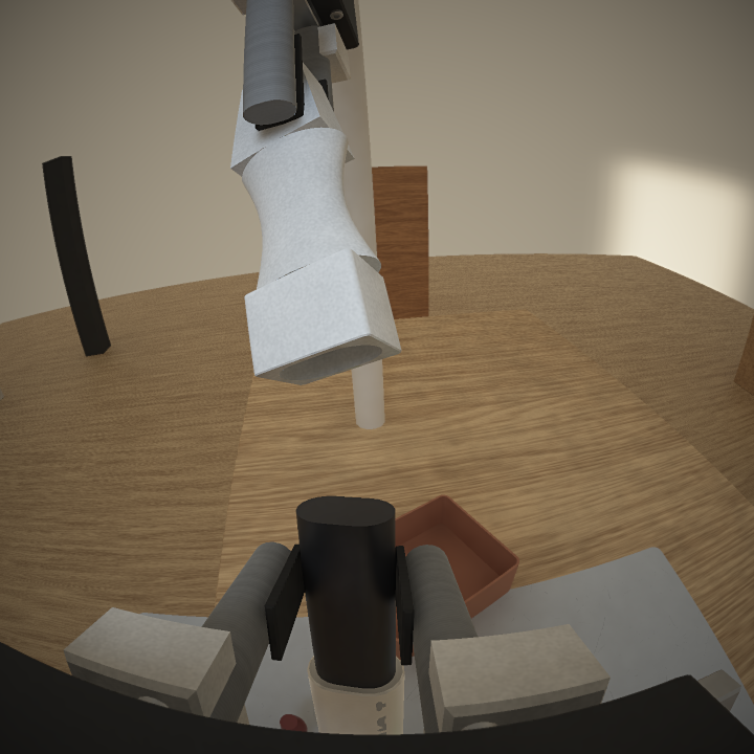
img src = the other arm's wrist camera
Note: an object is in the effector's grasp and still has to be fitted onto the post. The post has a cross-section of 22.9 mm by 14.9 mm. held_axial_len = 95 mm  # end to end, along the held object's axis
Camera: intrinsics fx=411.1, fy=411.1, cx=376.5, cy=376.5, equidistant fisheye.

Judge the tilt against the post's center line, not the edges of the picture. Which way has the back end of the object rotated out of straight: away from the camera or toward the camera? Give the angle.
Away from the camera, 20.6°
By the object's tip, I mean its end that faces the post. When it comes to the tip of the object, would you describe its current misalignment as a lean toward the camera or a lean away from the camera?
Toward
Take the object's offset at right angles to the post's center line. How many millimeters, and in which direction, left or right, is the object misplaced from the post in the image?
2 mm, left
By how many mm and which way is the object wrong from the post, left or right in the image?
2 mm left
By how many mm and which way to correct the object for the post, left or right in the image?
2 mm right
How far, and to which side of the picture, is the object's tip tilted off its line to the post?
9.2° to the right
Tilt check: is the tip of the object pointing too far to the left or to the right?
right
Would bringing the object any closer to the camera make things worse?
No
